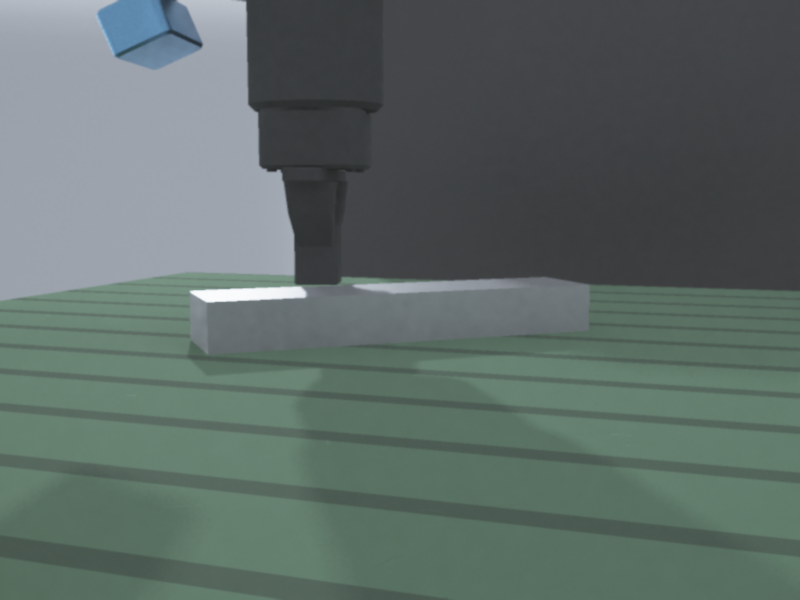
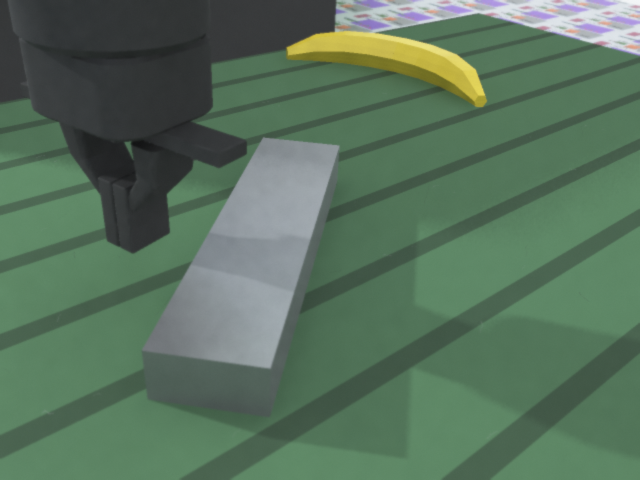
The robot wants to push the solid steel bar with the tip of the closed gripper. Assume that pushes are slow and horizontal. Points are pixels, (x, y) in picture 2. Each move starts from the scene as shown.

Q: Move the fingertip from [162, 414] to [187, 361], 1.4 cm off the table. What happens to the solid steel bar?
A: It slides along with almost no turn.

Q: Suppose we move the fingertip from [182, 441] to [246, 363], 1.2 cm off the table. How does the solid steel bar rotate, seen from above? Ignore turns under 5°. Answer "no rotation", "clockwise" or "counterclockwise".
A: no rotation

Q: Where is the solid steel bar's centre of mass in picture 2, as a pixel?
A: [265, 243]

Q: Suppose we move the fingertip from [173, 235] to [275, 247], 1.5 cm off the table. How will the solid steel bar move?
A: It slides, and turns counterclockwise by about 20° (seen from above).

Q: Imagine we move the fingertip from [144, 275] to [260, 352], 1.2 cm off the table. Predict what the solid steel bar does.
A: It slides, and turns counterclockwise by about 25° (seen from above).

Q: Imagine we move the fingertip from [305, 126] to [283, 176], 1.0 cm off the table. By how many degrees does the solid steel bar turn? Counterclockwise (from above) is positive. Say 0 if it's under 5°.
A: 0

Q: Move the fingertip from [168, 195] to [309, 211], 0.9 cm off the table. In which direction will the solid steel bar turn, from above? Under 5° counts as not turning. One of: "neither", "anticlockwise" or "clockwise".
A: clockwise

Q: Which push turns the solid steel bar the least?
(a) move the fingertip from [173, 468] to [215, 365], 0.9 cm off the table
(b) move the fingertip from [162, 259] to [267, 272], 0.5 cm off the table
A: (a)

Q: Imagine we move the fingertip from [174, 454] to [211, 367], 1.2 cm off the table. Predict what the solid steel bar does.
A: It slides along with almost no turn.
